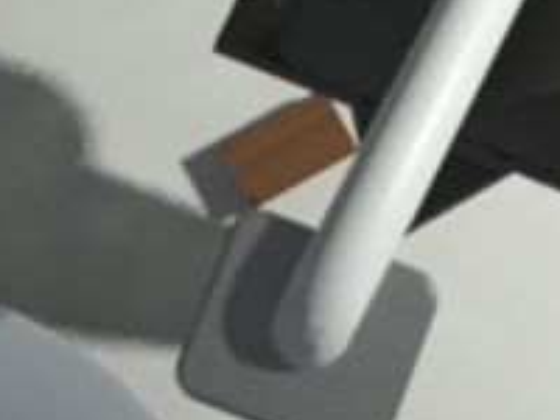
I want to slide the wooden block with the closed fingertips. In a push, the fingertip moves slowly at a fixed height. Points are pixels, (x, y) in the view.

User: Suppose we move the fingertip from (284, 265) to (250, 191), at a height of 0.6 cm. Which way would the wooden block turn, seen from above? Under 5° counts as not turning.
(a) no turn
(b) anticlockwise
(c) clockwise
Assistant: c
